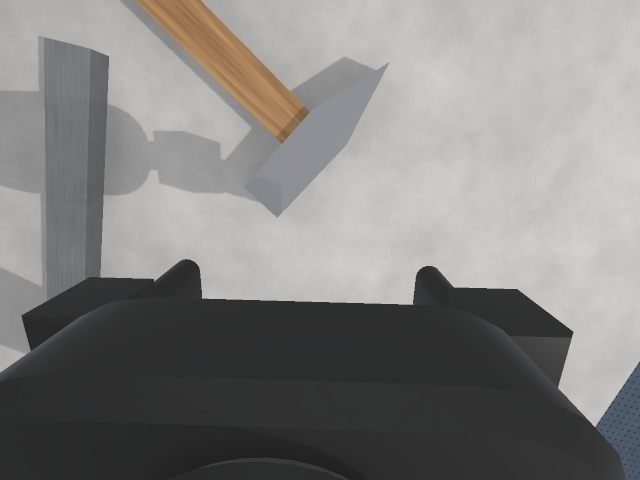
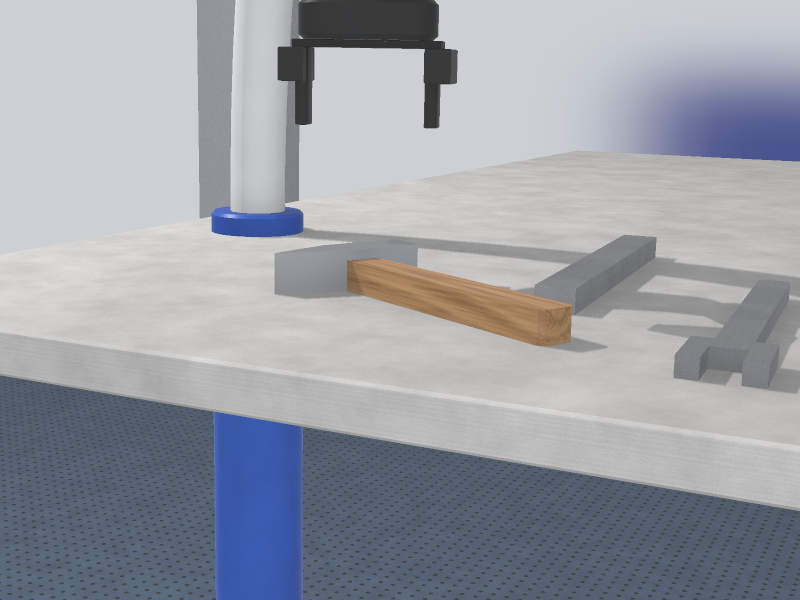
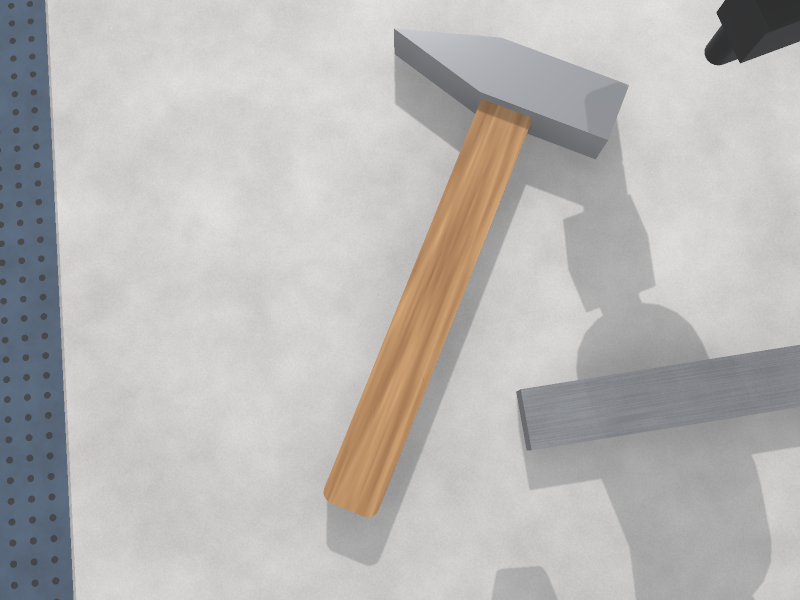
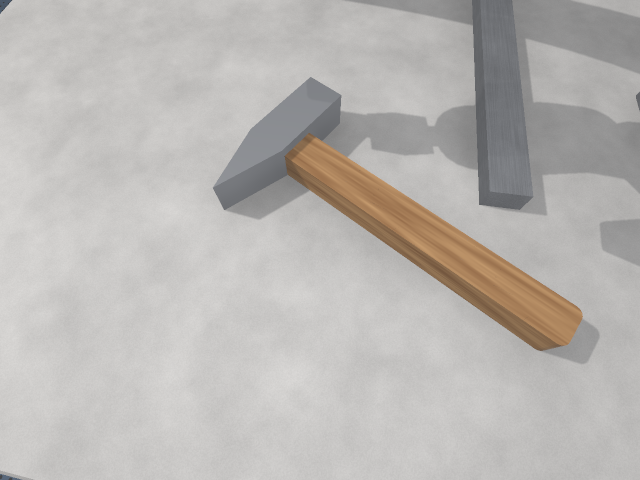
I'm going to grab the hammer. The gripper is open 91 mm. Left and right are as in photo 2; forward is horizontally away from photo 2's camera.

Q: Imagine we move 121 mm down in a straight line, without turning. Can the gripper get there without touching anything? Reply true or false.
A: false
